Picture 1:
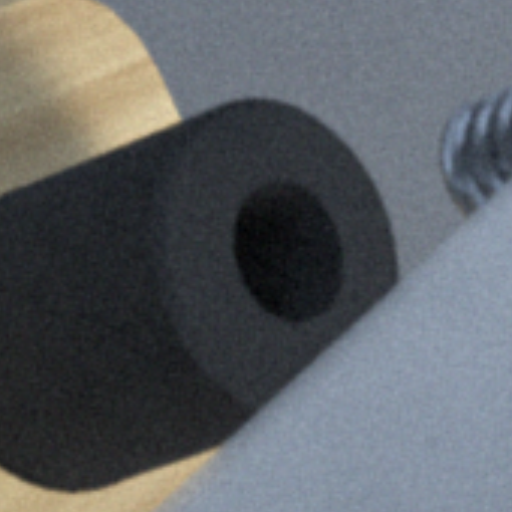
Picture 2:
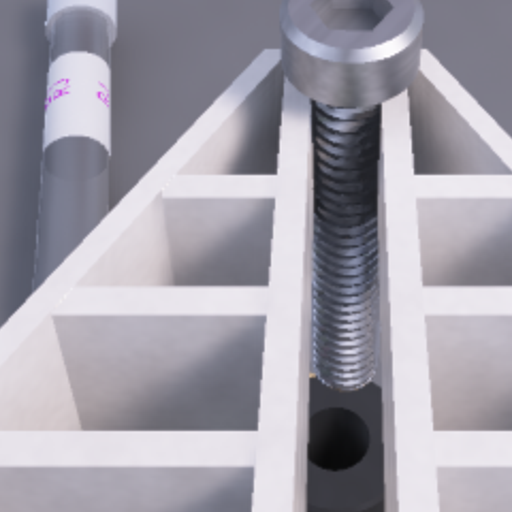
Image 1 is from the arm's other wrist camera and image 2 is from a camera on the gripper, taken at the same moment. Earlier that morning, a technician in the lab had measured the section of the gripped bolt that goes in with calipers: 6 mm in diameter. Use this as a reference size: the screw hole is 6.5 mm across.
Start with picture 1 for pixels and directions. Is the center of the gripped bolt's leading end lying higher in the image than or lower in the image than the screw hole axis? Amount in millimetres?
higher, 0.4 mm

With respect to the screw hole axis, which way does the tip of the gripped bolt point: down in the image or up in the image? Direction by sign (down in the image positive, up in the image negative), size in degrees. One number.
-2

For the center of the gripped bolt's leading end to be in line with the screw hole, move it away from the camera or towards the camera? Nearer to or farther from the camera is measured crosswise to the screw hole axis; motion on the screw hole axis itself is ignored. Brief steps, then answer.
Picture 1: tip at [482, 167], screw hole at [289, 250]
Picture 2: tip at [345, 363], screw hole at [335, 438]
Let g be the gap along the axis, d the offset away from picture 1's camera, and s the offset downward in picture 1
s ≈ -0.4 mm
In picture 1 it looks 8.5 mm out along the axis: 0.74 g + 0.67 d = 8.5
In picture 2 it looks 0.9 mm across the axis (right is positive): 0.66 d + 0.75 s = 0.9
Solving: g = 9.8 mm, d = 1.8 mm
So: towards
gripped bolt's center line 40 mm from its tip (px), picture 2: [351, 33]
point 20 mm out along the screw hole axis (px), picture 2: [334, 310]
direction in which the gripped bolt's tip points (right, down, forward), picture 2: [-0.01, 0.74, 0.68]
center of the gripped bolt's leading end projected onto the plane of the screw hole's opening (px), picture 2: [344, 422]
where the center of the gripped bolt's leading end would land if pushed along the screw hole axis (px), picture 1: [315, 231]
